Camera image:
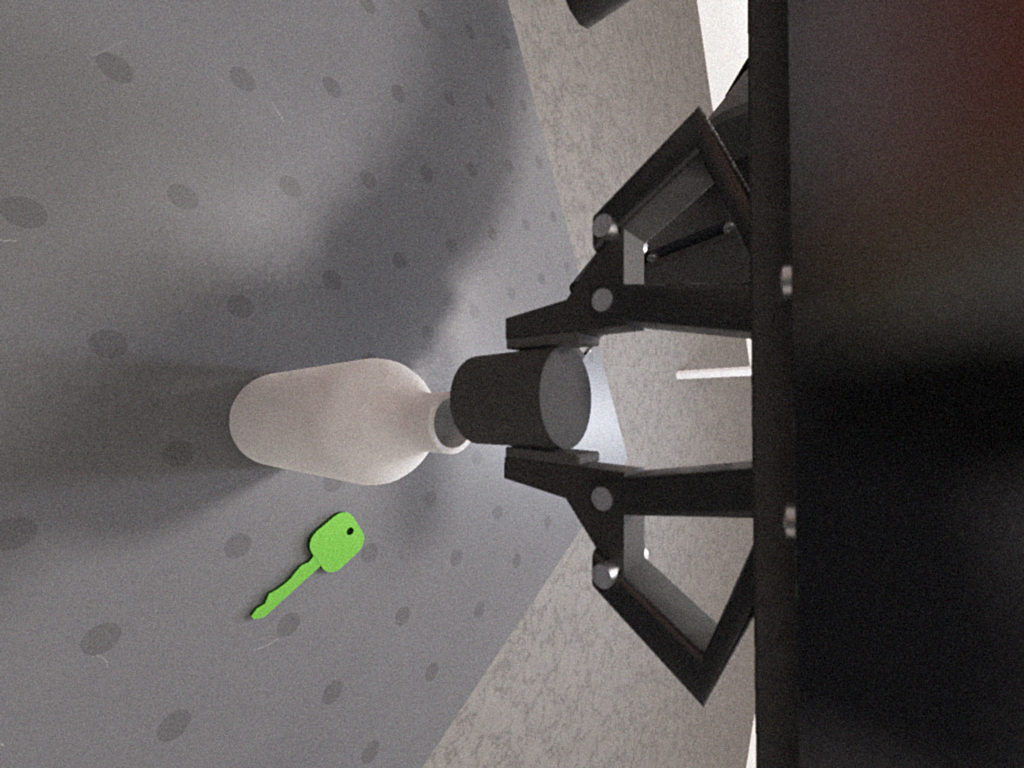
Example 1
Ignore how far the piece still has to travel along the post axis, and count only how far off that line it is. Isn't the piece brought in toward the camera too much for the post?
No
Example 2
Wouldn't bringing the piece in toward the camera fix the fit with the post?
Yes
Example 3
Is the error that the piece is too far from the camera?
Yes
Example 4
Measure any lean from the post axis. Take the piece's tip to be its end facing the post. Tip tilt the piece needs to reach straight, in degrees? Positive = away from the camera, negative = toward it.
+3°
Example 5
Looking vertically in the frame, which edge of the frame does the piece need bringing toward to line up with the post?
The bottom edge
